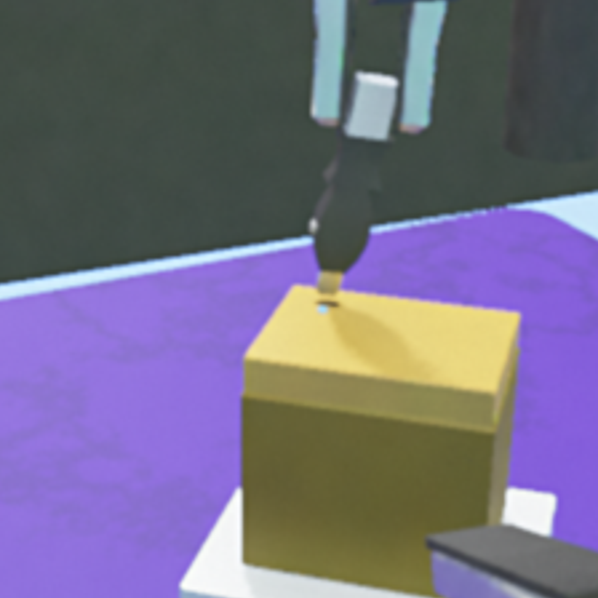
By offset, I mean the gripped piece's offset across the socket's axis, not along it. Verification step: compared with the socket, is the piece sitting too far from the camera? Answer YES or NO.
YES

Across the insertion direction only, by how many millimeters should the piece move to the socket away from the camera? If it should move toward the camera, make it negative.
-3 mm

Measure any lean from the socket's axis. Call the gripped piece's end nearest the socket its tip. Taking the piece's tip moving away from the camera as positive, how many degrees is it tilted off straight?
3°

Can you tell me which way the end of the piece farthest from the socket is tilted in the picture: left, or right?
Right

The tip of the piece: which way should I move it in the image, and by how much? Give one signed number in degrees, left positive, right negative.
-11°

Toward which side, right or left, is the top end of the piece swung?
right
